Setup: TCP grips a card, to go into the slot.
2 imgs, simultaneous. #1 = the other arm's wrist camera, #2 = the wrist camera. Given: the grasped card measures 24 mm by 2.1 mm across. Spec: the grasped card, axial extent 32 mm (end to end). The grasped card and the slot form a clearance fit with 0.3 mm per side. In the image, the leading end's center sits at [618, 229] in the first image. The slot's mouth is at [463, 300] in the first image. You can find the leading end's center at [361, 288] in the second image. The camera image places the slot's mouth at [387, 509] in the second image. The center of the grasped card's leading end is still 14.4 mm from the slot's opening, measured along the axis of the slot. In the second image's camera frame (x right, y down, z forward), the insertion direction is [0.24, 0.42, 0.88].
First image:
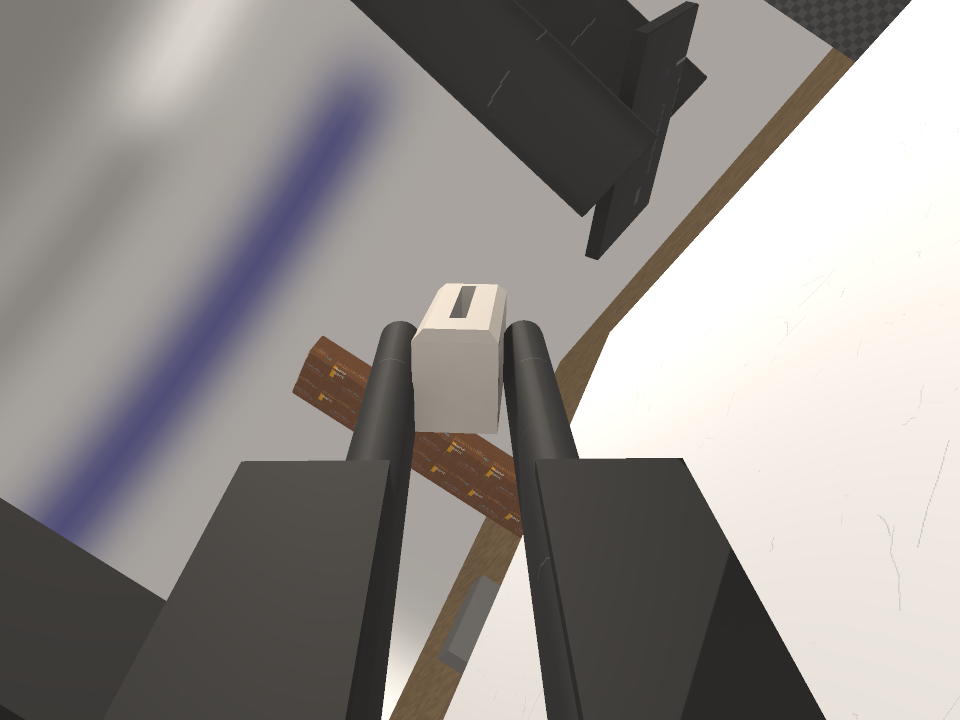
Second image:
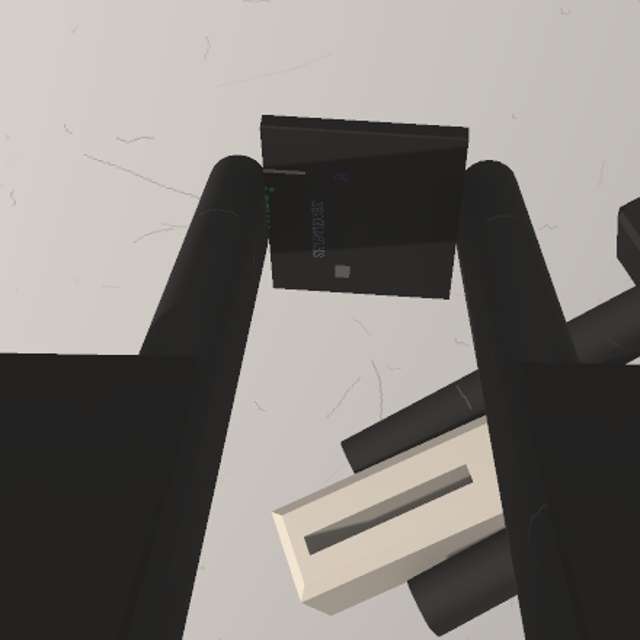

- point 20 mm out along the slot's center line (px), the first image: [464, 185]
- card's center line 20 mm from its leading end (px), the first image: [647, 104]
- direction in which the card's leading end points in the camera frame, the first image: [-0.10, 0.80, 0.59]
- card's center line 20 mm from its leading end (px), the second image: [363, 193]
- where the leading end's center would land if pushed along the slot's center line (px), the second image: [386, 324]
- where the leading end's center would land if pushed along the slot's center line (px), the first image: [613, 317]
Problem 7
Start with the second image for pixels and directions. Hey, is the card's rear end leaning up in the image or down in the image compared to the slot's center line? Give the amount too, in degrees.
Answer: 13 degrees up
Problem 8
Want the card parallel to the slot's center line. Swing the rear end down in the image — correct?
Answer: yes
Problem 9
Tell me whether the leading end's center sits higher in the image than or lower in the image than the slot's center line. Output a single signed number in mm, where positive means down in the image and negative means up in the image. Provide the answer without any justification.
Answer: -27.1
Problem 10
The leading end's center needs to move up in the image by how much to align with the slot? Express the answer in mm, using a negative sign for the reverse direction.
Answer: -27.1
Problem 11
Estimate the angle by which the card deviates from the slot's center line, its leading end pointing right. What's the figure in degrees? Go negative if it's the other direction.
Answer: -15
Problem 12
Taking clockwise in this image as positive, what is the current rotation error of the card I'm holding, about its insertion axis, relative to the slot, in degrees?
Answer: +23°
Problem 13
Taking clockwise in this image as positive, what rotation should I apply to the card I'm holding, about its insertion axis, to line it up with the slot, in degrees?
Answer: -23°
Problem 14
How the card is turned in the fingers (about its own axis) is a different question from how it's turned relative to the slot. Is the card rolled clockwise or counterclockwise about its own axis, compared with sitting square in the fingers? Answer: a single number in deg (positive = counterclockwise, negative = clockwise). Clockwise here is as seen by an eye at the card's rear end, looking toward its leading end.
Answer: -3
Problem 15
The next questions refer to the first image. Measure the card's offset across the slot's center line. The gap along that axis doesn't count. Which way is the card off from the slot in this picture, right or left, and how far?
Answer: Right, 25.4 mm
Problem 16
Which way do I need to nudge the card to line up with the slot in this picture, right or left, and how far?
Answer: Left, 25.4 mm
